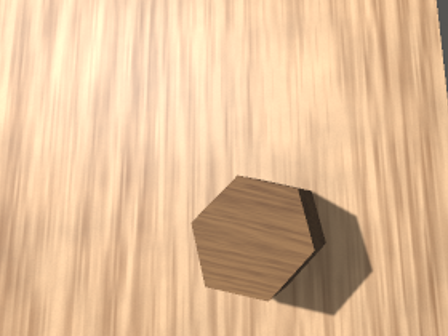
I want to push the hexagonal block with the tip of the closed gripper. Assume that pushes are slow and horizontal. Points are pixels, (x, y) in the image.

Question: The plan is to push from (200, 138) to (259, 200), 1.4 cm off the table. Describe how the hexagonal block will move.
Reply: It slides, and turns clockwise by about 15° (seen from above).
